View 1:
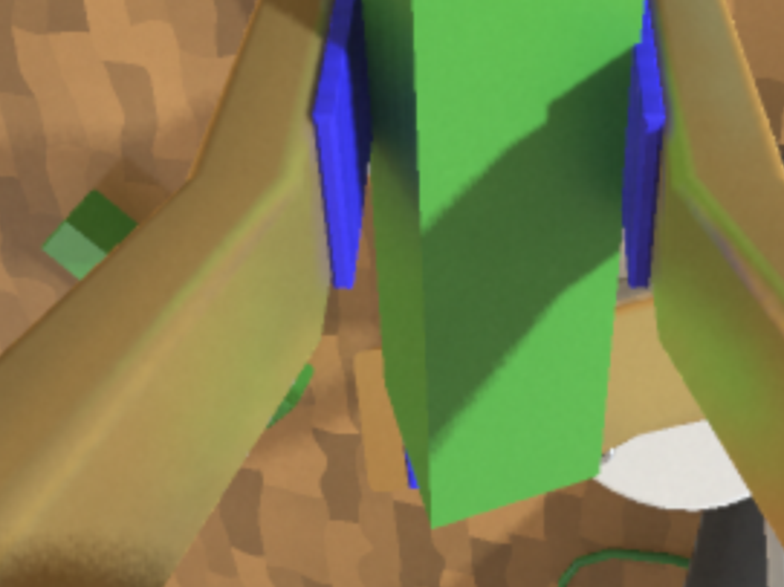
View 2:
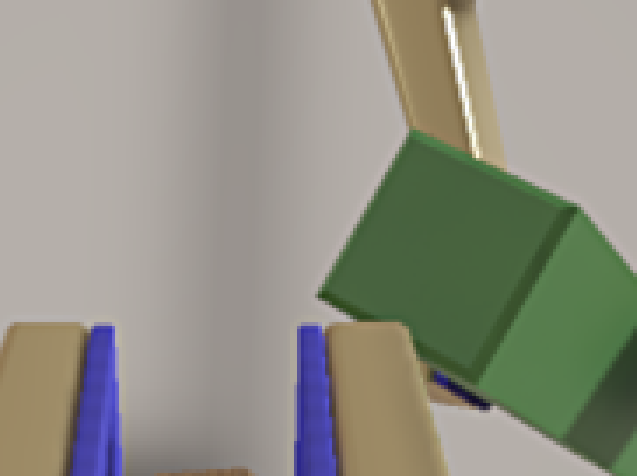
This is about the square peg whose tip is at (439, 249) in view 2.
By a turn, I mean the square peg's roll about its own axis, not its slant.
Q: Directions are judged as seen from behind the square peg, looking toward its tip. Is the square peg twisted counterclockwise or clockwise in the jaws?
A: Counterclockwise
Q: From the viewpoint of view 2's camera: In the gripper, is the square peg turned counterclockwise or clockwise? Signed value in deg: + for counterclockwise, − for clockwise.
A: -20
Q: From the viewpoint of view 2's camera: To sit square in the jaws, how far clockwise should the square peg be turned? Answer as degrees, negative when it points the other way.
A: -20
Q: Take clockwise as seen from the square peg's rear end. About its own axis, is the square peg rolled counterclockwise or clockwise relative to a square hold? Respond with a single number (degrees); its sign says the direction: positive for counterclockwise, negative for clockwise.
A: +20
